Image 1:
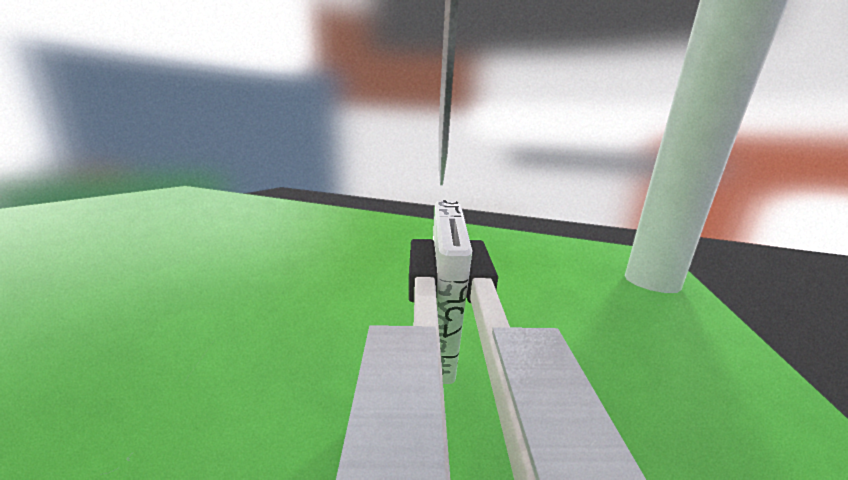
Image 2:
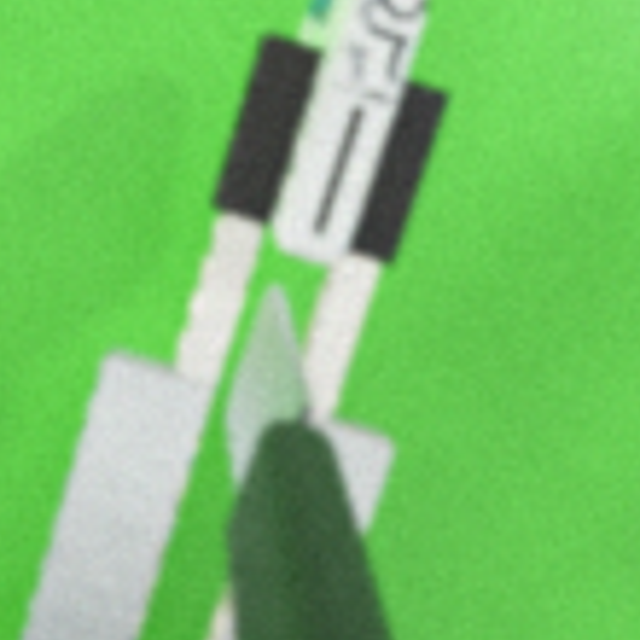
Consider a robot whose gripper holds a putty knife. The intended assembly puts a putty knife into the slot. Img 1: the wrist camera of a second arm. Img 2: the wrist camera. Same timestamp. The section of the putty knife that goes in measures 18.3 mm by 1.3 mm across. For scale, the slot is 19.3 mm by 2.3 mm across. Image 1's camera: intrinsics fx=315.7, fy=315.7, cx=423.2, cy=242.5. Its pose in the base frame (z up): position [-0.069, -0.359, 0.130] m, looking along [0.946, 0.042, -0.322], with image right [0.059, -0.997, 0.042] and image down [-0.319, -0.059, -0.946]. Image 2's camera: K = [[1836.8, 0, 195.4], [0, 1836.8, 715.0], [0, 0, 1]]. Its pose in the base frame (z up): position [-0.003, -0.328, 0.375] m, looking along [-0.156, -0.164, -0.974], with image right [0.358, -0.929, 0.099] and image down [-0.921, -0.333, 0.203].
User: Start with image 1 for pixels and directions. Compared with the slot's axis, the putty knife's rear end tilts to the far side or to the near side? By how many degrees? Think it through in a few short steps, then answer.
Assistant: If it were straight, the putty knife would be seen about 71° from end-on
It's seen about 70° from end-on
Its rear end leans 71 - 70 = 1° to the near side, so its tip points to the far side
So: 1° to the near side
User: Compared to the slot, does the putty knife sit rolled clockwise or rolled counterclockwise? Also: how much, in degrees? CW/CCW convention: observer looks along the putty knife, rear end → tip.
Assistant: 1° clockwise
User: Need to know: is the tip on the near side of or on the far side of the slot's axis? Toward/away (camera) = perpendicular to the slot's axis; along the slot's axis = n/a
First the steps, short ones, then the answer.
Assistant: Tip at [440, 175], slot at [454, 231]
Gap along the axis ≈ 27.4 mm
Pushed straight in, it lands at [435, 268]
Its miss has a component of 38.2 px to the near side
Scale that way ≈ 1.7 px/mm
Offset = 38.2 / 1.7 = 22.5 mm
So: near side
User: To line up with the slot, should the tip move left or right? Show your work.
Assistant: Tip at [440, 175], slot at [454, 231]
Gap along the axis ≈ 27.4 mm
Pushed straight in, it lands at [435, 268]
Its miss has a component of 16.2 px left
Scale that way ≈ 3.2 px/mm
Offset = 16.2 / 3.2 = 5.1 mm
So: right
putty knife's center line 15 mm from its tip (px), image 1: [444, 108]
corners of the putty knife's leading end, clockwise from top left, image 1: [438, 167], [440, 167], [443, 185], [440, 185]
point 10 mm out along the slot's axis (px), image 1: [456, 204]
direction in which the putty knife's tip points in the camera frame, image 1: [-0.03, 0.85, 0.53]
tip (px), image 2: [251, 339]
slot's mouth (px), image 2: [337, 172]
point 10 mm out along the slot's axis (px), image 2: [344, 181]
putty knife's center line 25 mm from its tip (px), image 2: [259, 384]
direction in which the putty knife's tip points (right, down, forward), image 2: [-0.01, -0.41, 0.91]
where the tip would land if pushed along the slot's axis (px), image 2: [243, 300]
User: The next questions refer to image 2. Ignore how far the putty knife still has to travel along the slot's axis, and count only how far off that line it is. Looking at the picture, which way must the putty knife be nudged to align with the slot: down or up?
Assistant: Up
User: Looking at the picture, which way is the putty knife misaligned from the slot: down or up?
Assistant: Down
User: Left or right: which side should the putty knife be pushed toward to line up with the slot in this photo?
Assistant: right
